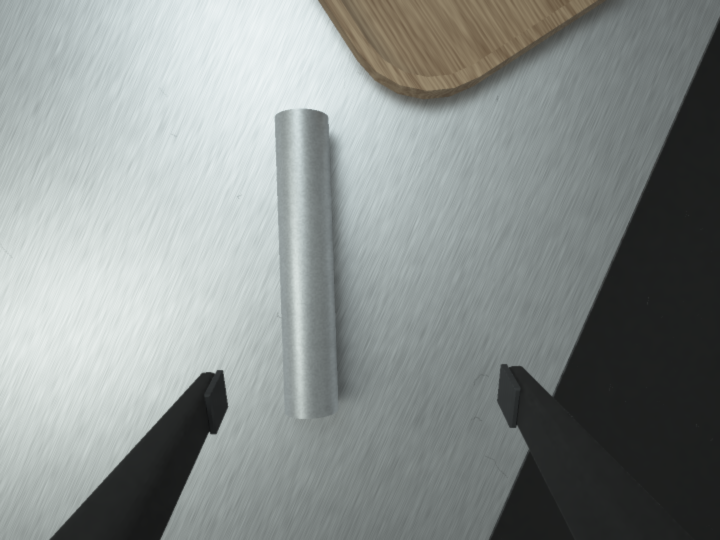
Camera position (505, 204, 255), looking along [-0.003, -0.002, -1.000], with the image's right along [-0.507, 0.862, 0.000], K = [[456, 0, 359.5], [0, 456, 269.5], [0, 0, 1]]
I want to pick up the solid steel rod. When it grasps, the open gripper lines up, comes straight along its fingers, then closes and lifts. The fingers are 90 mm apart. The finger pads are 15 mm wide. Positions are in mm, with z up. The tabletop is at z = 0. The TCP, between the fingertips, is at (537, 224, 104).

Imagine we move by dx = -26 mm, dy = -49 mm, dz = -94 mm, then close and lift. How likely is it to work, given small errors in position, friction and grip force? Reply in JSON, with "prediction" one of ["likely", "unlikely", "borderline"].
{"prediction": "likely"}
